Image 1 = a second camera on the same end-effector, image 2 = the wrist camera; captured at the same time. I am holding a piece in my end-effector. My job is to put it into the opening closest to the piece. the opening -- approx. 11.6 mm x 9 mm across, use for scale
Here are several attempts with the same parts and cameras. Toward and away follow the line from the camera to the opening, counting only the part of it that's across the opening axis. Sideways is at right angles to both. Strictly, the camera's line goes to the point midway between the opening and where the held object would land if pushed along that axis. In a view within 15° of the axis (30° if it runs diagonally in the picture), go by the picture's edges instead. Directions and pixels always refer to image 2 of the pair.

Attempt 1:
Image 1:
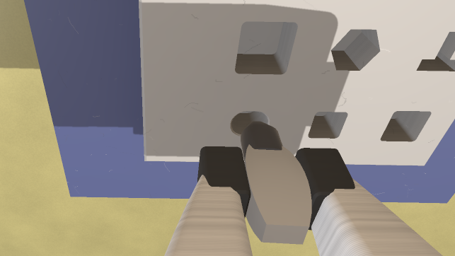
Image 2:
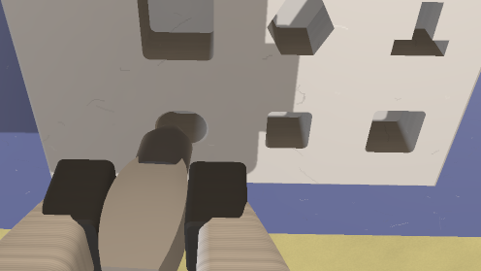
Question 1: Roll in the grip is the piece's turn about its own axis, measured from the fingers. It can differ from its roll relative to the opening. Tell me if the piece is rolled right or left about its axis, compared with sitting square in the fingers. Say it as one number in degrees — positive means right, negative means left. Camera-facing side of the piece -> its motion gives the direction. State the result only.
0
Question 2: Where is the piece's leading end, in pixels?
(170, 131)

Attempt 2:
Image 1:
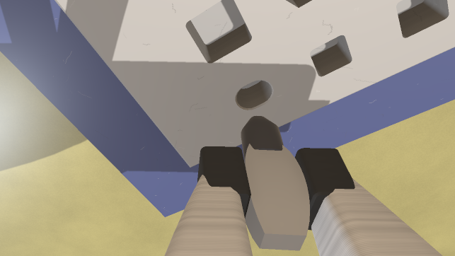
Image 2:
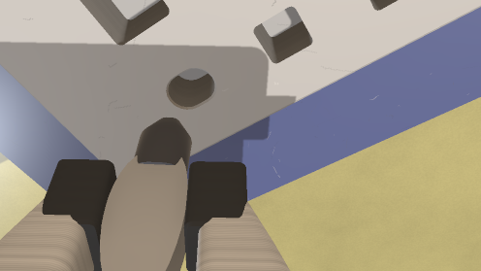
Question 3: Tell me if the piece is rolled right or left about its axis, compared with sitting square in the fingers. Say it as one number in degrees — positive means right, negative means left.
0
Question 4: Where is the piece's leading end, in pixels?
(169, 124)

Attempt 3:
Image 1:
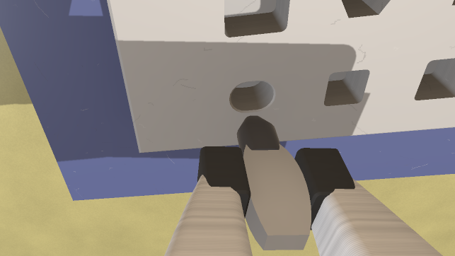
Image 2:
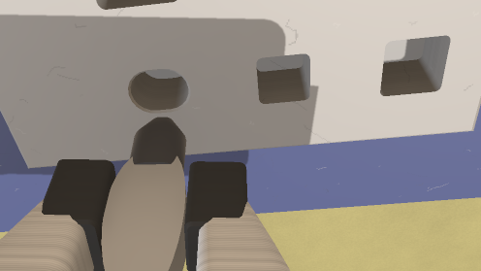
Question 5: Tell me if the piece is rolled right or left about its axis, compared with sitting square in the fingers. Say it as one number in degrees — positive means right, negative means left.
-2
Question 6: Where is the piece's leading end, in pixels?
(162, 123)

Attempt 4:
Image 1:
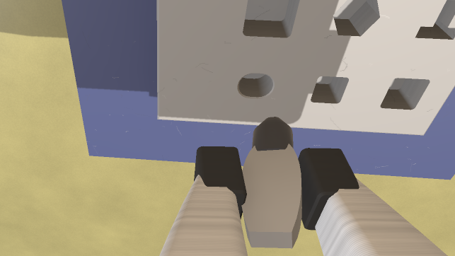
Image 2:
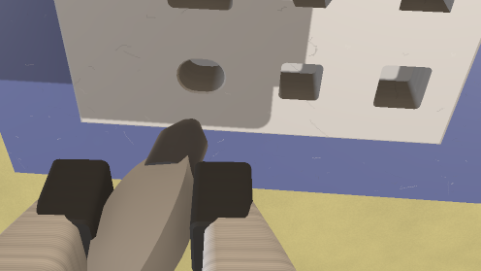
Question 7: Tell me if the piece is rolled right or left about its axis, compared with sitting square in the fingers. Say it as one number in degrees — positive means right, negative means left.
-15
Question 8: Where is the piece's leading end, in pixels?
(190, 125)

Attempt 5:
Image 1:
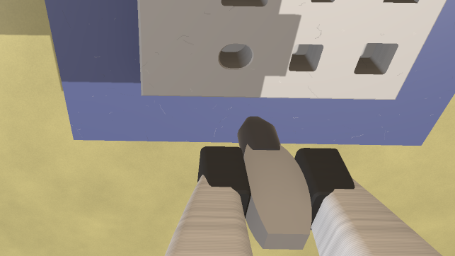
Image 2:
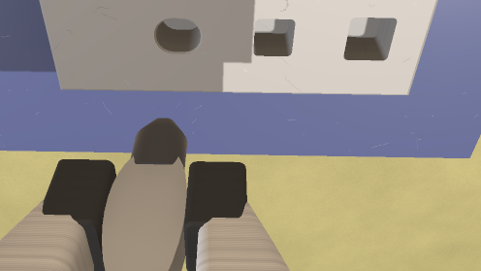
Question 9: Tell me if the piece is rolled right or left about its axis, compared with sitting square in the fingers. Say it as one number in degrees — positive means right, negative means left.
0
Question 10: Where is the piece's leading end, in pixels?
(164, 124)

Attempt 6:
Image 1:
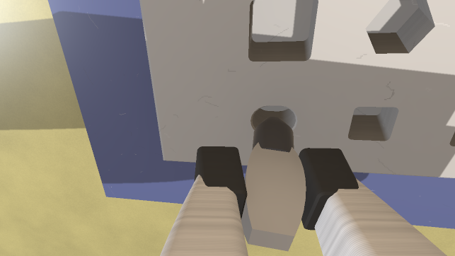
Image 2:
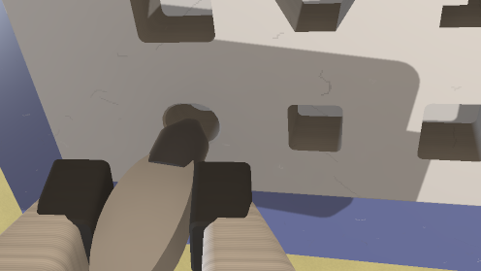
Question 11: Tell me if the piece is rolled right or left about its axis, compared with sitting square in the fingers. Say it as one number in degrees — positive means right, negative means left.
0
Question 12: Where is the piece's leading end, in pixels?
(191, 125)
